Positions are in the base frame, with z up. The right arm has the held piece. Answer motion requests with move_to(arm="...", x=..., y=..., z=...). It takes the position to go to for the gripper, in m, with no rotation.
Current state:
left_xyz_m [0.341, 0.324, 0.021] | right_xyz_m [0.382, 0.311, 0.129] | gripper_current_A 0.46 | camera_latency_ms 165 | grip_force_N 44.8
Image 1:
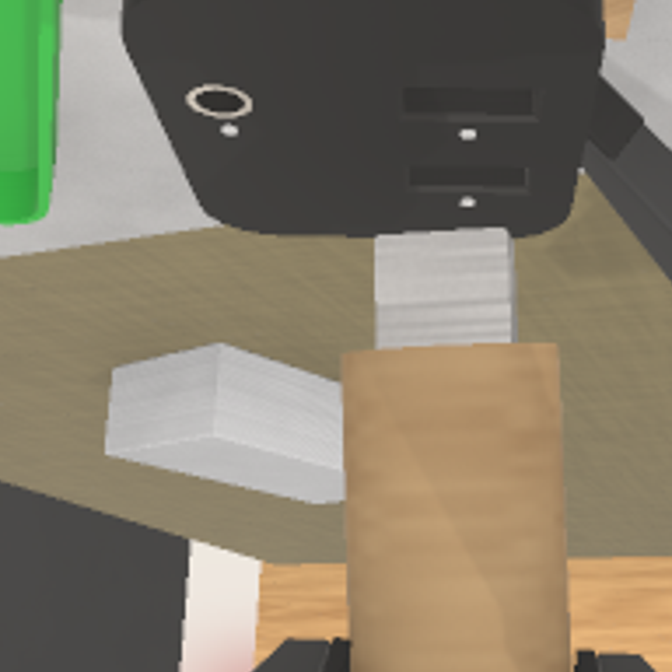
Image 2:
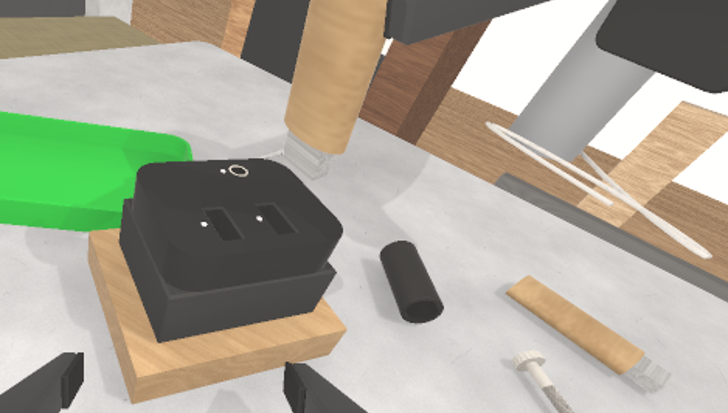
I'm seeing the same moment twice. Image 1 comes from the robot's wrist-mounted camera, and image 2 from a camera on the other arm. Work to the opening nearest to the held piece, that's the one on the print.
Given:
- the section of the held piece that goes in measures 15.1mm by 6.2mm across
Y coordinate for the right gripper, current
0.311 m

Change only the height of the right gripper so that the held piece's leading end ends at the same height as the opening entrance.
move_to(arm="right", x=0.382, y=0.311, z=0.110)
